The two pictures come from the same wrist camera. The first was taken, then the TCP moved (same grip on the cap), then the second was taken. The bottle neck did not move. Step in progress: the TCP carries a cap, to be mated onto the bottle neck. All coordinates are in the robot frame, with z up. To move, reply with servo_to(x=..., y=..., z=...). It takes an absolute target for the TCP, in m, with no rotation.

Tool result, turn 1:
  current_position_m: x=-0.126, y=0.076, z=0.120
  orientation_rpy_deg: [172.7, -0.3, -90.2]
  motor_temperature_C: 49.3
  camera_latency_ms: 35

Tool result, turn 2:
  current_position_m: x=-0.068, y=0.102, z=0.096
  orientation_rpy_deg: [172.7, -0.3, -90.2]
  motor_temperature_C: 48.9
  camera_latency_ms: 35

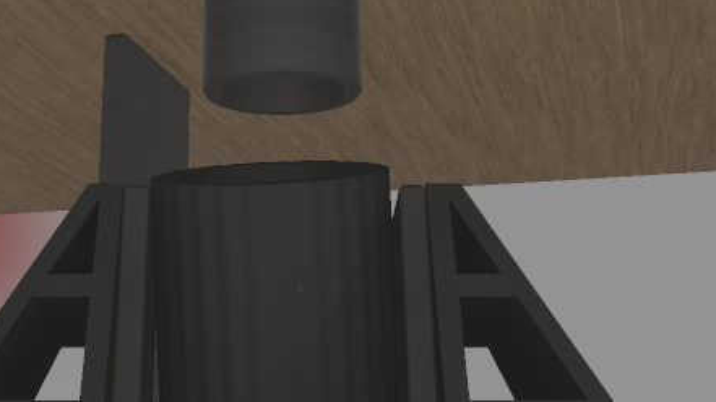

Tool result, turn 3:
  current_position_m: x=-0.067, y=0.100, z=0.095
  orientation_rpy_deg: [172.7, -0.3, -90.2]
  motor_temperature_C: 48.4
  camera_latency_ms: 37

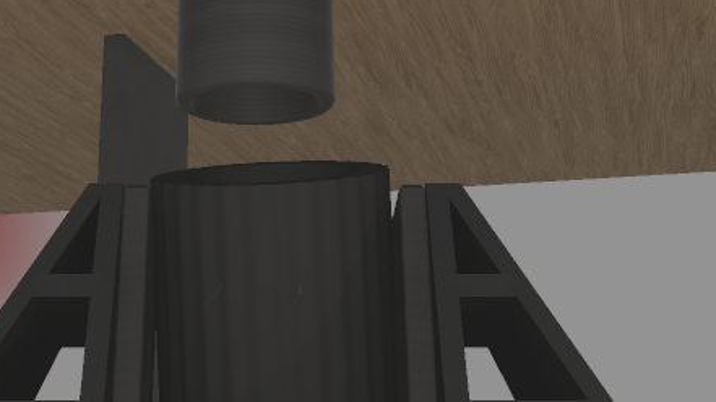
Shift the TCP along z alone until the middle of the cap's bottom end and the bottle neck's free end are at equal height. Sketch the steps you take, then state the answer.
Now at x=-0.067, y=0.100, z=0.095
Move by x=0.000, y=0.000, z=-0.006
x: -0.067 + 0.000 = -0.067
y: 0.100 + 0.000 = 0.100
z: 0.095 - 0.006 = 0.089
Final answer: servo_to(x=-0.067, y=0.100, z=0.089)
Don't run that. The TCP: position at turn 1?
x=-0.126, y=0.076, z=0.120
